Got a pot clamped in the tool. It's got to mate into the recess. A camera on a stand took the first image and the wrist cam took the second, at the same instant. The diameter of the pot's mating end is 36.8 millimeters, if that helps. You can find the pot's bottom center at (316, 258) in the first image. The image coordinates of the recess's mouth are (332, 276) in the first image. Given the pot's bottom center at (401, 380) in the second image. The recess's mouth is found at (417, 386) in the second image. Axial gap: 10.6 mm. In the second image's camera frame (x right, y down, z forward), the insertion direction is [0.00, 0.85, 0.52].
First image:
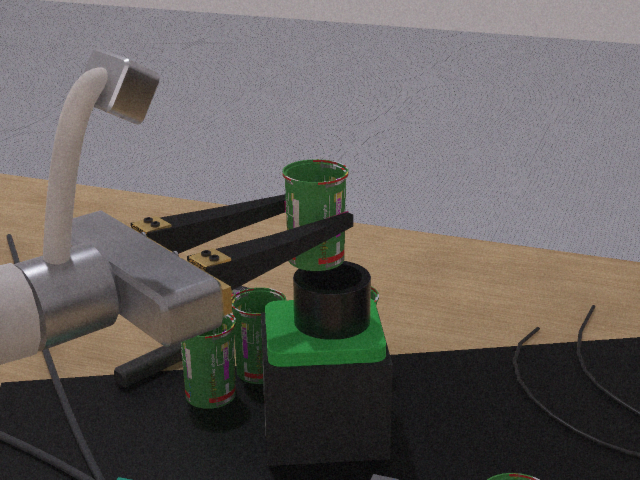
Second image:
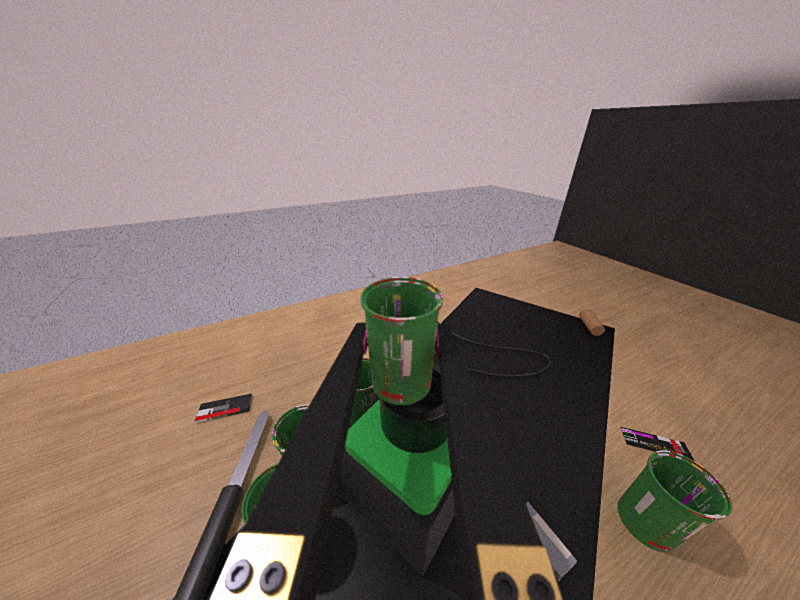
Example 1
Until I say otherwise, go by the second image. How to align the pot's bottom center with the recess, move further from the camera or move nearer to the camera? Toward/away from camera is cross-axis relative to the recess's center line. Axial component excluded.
Further
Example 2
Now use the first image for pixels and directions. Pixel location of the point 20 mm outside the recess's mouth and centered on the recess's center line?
(331, 248)
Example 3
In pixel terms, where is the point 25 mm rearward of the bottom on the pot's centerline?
(315, 223)
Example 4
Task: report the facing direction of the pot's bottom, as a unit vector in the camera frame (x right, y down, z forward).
[0.01, 0.91, 0.42]
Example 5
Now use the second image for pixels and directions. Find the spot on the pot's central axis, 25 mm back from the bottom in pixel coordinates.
(401, 349)
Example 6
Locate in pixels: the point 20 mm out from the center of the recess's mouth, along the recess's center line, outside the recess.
(418, 364)
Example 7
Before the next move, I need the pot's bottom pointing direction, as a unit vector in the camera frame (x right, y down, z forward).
[0.00, 0.85, 0.52]
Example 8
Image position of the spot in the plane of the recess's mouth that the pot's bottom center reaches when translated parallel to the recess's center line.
(401, 391)
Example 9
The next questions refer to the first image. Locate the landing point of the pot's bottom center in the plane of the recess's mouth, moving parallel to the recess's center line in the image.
(316, 273)
